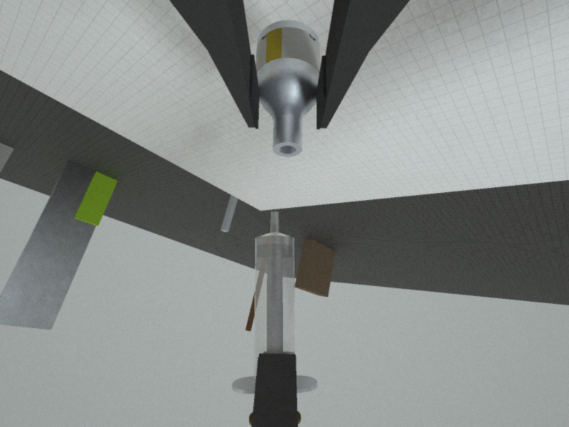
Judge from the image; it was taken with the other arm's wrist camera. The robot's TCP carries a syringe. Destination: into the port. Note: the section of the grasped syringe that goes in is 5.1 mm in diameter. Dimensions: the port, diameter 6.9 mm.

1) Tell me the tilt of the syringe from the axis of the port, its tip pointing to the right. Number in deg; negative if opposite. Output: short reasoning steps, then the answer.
Tip at (274, 212)
50 mm back along its center line: (274, 304)
If it were straight, that would be at (272, 304)
The difference has a component of 1.9 px to the right
At about 1.93 px/mm, that's 1.9 / 1.93 = 1.0 mm
Its tail end leans asin(1.0 / 50) = 1° that way, so its tip points to the left
Answer: -1
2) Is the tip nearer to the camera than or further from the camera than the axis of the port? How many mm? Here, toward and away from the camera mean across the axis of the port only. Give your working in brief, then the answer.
Tip at (274, 212), port at (287, 149)
Gap along the axis ≈ 9.7 mm
Pushed straight in, it lands at (275, 196)
Its miss has a component of 45.1 px further from the camera
Scale that way ≈ 0.84 px/mm
Offset = 45.1 / 0.84 = 53.7 mm
Answer: 53.7 mm further
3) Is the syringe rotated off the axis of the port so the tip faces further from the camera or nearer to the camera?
nearer
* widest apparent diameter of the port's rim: 17 px
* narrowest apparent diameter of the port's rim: 8 px
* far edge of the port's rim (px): (287, 153)
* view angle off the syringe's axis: 77 deg
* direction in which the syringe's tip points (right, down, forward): [-0.01, -0.97, 0.23]
